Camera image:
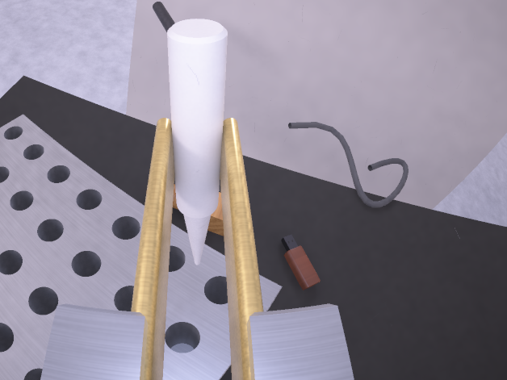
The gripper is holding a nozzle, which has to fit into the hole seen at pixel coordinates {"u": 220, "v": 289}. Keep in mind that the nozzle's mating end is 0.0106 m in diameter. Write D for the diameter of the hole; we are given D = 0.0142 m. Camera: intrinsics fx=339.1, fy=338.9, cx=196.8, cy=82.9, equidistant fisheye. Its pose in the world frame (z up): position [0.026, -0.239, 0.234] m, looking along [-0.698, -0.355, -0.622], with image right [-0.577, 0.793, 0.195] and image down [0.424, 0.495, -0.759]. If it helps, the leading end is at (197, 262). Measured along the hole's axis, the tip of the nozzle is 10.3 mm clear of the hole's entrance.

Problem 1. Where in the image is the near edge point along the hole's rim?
(218, 304)

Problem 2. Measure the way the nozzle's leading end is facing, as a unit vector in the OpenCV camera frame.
[0.00, 0.86, 0.52]

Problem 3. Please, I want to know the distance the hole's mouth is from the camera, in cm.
15.7 cm

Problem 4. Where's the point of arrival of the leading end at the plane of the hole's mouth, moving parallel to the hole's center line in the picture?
(196, 272)

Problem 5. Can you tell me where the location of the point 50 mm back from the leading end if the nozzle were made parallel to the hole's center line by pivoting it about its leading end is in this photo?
(203, 191)

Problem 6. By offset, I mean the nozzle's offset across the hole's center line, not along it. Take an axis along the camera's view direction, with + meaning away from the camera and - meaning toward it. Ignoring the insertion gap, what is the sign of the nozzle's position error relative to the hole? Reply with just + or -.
+

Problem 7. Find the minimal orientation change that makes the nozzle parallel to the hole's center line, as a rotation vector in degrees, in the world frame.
[-3, 0, 0]

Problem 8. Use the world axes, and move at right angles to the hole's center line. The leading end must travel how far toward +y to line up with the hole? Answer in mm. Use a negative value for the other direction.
13

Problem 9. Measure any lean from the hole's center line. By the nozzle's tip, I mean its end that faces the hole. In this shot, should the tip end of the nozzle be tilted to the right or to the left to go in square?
It should be tilted to the left.

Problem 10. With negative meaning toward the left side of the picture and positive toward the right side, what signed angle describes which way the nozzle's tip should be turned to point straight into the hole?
-2.4°

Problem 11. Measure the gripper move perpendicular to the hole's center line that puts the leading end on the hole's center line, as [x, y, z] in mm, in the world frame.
[1.2, 13.3, 2.6]

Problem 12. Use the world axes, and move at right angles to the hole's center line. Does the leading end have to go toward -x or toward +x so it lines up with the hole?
+x

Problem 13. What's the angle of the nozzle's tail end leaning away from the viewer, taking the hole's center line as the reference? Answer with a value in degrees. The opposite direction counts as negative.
1.4
